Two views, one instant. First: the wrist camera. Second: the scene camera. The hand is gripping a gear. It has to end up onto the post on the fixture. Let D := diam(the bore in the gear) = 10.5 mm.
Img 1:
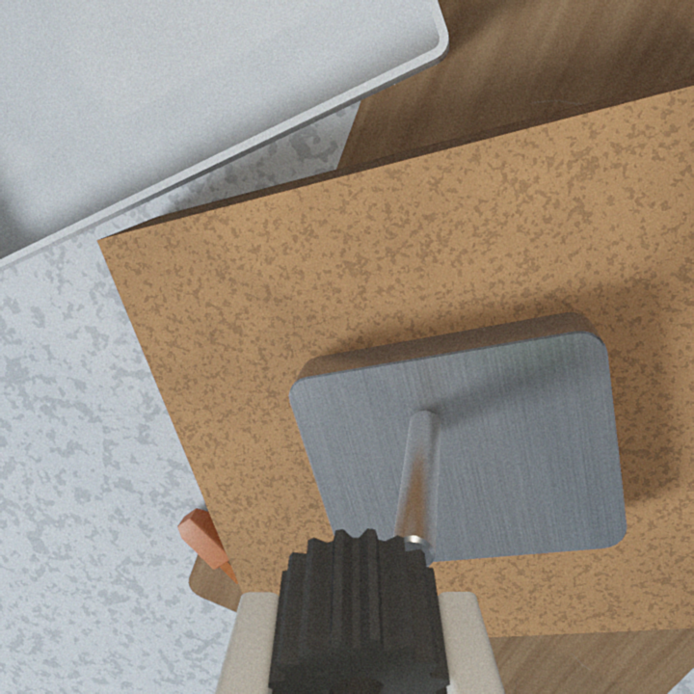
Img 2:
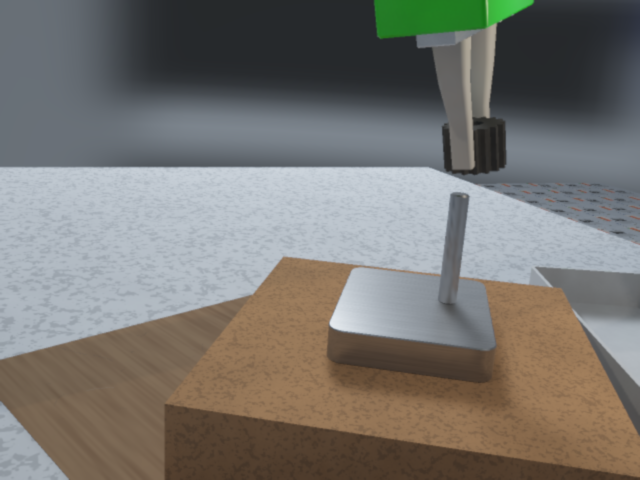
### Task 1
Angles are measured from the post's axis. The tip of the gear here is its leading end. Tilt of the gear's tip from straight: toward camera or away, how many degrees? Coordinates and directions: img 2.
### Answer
Away, 7.6°
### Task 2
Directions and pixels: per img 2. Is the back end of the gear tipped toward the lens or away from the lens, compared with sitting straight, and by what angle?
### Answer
Toward the lens, 7.6°
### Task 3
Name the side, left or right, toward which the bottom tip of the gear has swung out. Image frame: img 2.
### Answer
right
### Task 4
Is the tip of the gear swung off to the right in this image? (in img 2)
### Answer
Yes.
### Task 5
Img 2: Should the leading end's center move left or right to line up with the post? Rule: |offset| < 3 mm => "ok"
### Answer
left
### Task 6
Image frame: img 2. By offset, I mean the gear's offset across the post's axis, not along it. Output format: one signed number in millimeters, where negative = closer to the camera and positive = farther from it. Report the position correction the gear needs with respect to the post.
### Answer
-9.8
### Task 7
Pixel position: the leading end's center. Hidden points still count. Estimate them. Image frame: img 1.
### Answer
(358, 581)
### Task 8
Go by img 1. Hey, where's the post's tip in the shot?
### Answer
(412, 555)
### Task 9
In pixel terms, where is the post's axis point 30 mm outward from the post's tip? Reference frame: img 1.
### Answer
(401, 672)
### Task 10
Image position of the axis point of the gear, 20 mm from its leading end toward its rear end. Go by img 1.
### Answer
(358, 676)
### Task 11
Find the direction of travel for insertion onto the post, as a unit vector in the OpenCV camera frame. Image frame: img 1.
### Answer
[0.17, -0.39, 0.91]
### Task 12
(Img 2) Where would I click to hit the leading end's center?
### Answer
(475, 166)
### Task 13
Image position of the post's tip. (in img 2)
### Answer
(460, 193)
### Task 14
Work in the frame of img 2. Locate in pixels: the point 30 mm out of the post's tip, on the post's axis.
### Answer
(467, 136)
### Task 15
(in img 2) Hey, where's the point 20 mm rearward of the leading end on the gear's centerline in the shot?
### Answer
(473, 129)
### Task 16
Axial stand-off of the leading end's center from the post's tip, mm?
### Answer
13.6 mm
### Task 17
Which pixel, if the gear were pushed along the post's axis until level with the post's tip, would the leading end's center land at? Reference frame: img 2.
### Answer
(471, 191)
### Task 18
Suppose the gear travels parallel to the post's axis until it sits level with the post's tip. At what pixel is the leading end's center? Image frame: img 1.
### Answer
(367, 537)
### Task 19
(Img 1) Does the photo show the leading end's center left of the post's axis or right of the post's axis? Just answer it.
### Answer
left
